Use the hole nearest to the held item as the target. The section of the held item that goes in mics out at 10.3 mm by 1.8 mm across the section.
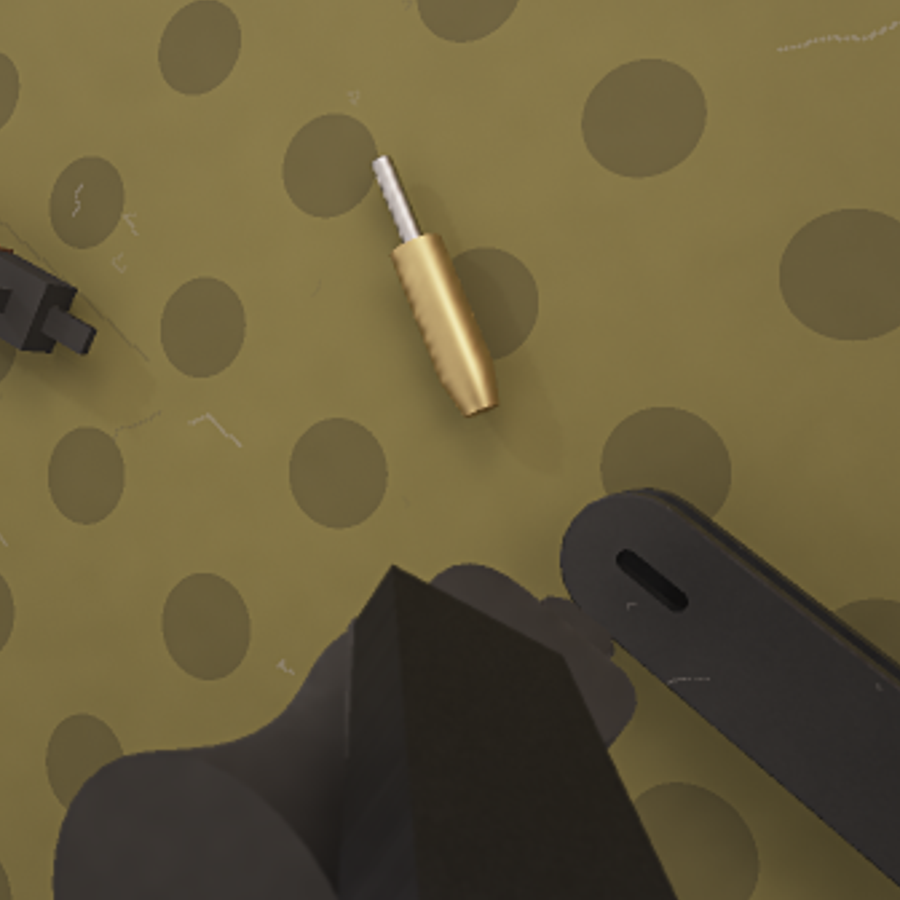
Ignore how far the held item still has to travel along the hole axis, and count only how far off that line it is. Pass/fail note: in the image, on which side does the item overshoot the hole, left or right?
Left
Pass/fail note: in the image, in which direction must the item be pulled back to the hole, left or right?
Right
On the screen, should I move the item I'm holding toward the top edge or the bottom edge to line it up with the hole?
top
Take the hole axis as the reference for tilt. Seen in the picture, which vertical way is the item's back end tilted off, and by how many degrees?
Down, 7°
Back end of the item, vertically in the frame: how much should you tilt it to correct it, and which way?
7°, up
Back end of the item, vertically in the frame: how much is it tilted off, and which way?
7°, down
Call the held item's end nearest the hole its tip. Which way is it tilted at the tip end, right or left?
right
